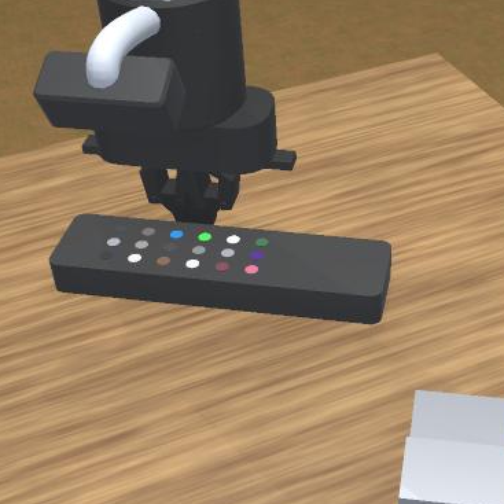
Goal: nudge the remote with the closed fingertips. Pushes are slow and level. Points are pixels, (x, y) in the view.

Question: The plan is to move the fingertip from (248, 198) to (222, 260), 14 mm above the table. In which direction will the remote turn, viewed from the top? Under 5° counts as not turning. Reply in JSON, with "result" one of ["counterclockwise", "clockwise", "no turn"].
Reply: {"result": "no turn"}
